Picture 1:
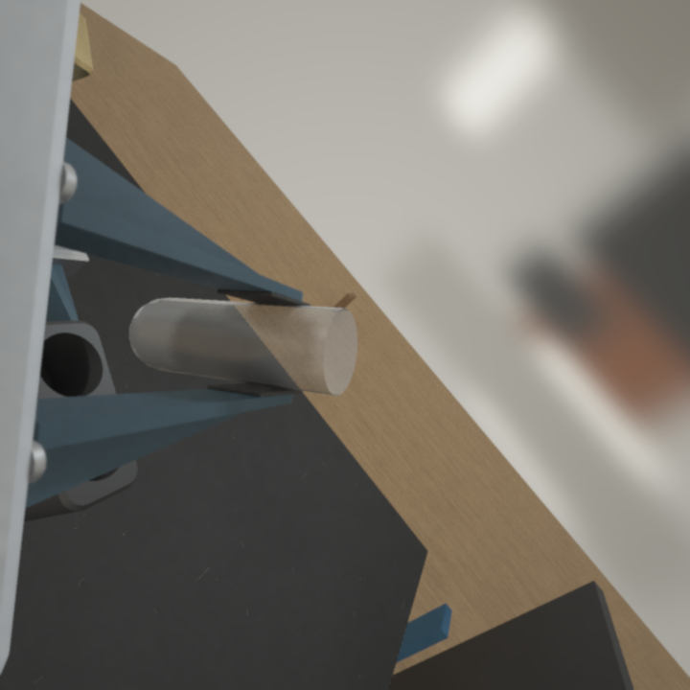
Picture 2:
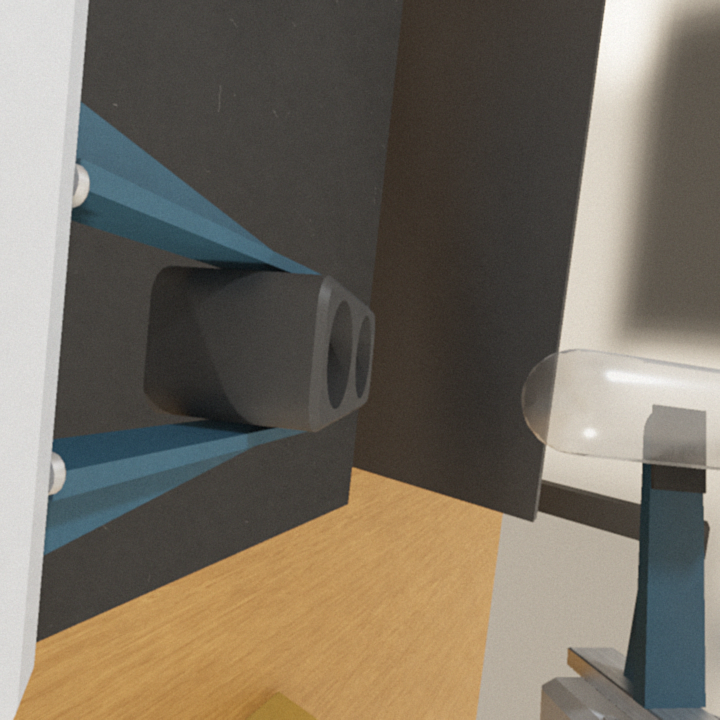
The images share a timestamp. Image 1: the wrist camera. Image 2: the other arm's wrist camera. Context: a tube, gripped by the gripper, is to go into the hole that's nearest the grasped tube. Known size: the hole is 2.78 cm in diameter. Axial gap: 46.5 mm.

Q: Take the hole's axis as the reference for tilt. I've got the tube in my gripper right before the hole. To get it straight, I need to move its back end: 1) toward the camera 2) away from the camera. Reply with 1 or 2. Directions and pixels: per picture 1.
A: 2
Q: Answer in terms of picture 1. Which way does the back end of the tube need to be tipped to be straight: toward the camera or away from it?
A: The back end needs to be tipped away from the camera.
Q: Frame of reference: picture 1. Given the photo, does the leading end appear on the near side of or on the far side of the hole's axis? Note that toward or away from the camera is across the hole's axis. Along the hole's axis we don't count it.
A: Near side
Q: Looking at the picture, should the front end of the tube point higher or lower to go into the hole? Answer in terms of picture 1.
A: lower
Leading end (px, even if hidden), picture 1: [143, 331]
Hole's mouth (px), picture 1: [72, 364]
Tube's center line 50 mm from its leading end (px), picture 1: [260, 343]
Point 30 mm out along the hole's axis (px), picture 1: [124, 345]
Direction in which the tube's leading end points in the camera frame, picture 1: [-0.93, -0.09, 0.37]
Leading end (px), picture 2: [530, 395]
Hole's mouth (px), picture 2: [341, 354]
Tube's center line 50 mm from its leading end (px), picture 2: [706, 418]
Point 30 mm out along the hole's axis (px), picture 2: [461, 365]
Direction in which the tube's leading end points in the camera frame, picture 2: [-0.97, -0.13, -0.19]
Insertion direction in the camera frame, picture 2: [-0.98, -0.09, 0.17]
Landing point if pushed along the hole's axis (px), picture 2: [338, 376]
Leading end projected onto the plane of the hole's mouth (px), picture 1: [58, 363]
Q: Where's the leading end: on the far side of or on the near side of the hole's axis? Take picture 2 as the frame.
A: Near side
